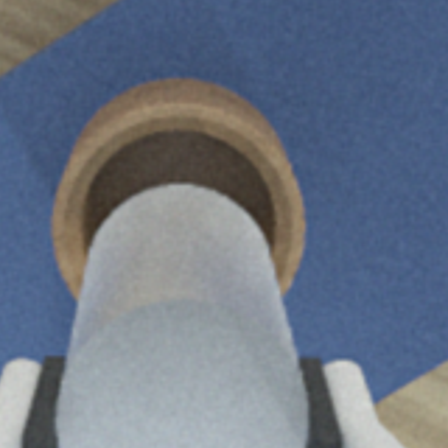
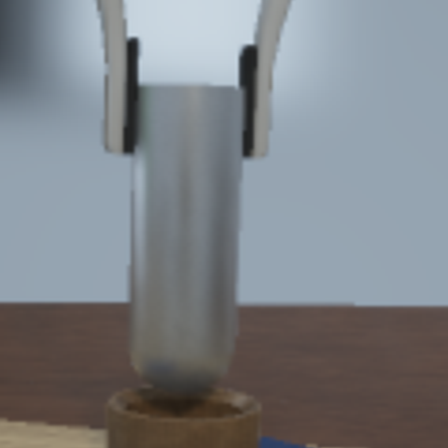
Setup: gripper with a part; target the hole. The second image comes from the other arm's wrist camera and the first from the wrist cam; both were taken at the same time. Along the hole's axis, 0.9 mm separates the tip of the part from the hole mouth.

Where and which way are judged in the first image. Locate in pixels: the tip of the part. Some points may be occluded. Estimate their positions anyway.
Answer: (178, 257)
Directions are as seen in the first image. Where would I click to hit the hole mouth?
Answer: (178, 230)
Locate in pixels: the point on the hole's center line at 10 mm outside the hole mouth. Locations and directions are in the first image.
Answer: (178, 247)
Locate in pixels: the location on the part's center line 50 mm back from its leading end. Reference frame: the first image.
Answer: (181, 372)
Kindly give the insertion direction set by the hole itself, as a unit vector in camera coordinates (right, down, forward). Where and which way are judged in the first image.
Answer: [0.00, -0.26, 0.96]
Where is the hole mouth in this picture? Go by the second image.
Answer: (184, 401)
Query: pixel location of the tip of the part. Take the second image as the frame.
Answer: (180, 394)
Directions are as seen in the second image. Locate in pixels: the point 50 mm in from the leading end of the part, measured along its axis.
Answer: (187, 158)
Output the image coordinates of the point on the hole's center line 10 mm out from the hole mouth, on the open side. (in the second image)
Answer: (186, 355)
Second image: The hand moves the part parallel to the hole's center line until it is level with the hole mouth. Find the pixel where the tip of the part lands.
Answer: (180, 398)
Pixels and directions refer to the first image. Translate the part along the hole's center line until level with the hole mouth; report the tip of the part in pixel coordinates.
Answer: (178, 255)
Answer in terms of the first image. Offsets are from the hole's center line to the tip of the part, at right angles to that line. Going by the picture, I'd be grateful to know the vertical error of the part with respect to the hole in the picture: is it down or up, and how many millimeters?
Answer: Down, 3 mm
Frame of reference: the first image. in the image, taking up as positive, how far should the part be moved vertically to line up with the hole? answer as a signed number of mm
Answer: +3 mm
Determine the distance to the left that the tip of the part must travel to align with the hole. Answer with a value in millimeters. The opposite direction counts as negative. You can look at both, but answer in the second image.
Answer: -1
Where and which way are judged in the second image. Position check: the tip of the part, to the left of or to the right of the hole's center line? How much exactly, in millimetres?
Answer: left, 1 mm
